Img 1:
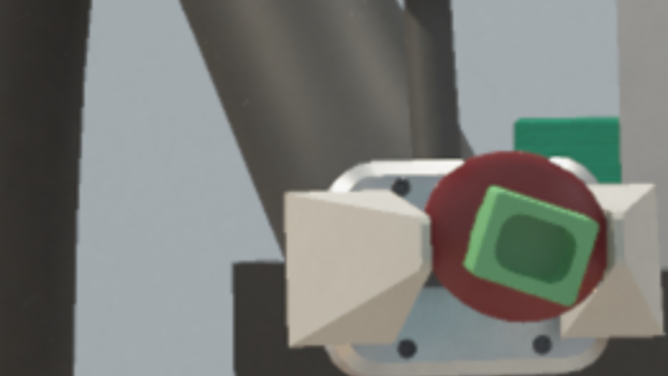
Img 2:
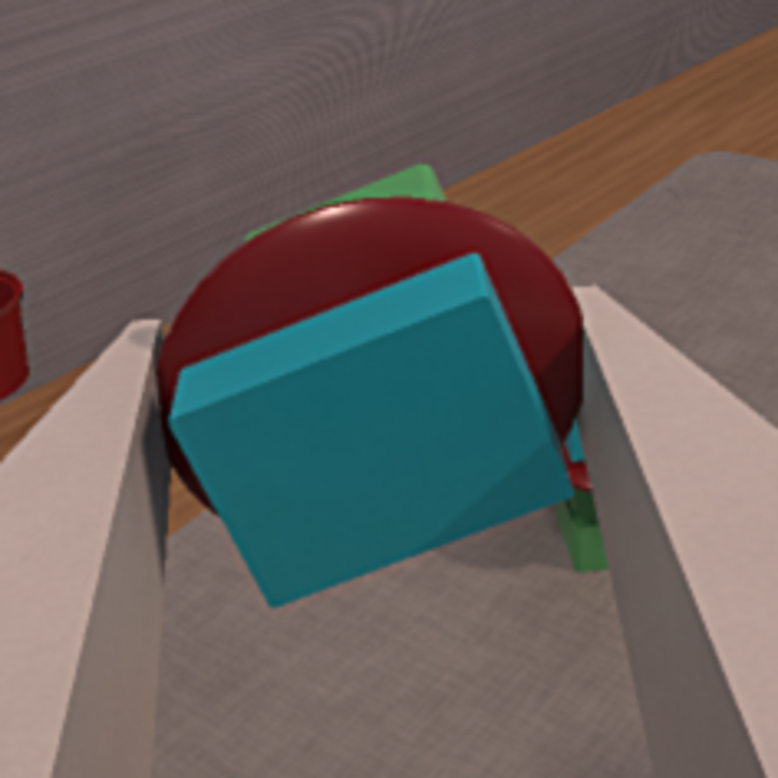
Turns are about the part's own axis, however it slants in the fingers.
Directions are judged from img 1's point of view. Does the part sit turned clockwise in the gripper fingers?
Yes
